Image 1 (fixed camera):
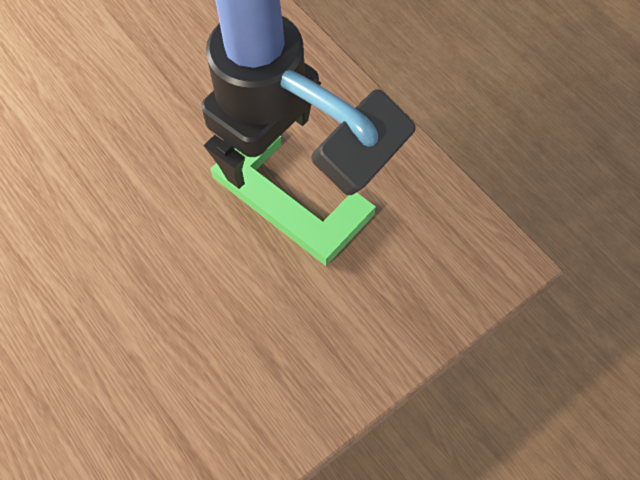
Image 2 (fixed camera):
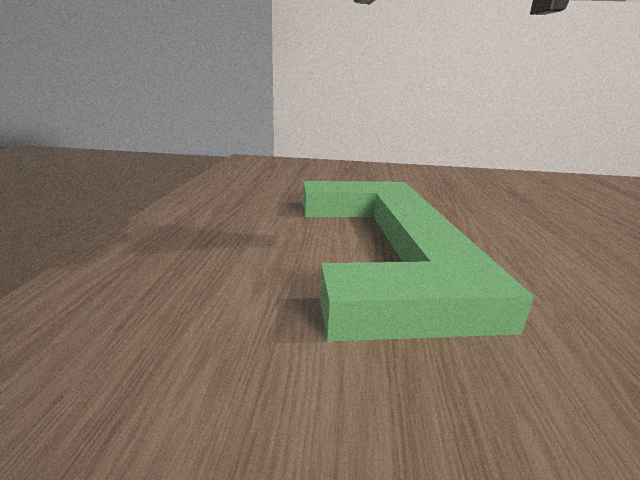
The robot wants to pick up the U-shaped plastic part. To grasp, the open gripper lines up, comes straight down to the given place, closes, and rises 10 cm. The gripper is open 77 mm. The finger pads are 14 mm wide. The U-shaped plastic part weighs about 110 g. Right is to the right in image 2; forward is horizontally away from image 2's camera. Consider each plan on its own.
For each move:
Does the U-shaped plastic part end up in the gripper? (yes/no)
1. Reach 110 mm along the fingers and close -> yes
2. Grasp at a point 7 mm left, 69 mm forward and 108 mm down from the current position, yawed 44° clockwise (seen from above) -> no
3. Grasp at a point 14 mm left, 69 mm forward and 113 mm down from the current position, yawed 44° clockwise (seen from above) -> no
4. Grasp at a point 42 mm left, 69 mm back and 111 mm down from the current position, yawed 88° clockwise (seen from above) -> yes
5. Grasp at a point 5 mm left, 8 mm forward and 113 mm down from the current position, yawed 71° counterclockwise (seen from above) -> no
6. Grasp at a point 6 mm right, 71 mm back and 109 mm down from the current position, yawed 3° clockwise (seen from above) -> no
